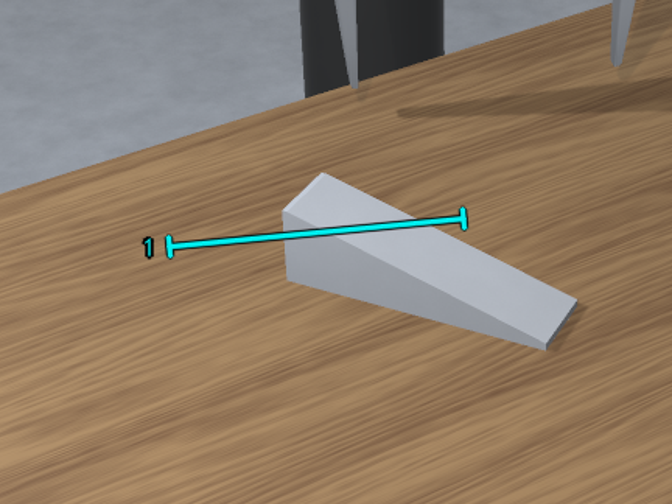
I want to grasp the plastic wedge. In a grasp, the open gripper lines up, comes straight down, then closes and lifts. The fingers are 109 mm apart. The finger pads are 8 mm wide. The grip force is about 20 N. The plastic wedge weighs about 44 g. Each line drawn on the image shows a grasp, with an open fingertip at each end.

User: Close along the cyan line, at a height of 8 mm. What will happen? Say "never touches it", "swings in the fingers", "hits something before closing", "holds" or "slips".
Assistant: slips
